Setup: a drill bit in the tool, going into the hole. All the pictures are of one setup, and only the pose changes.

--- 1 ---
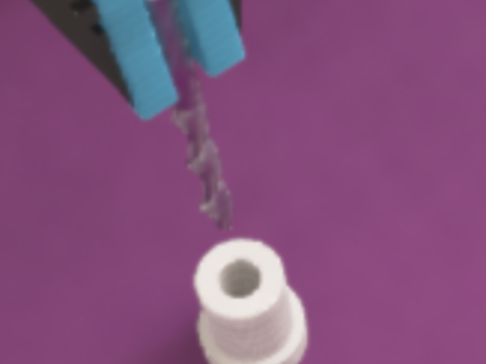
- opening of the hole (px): (239, 278)
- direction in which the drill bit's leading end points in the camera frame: [0.05, 0.37, 0.93]

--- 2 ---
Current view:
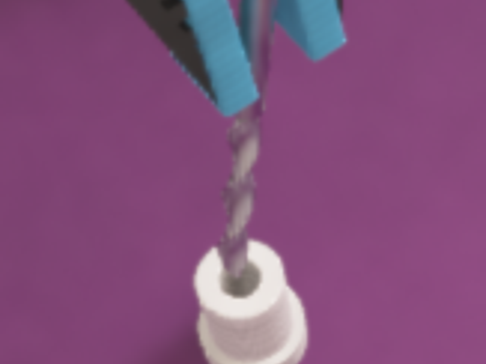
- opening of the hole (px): (239, 278)
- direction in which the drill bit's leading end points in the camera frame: [-0.14, 0.57, 0.81]
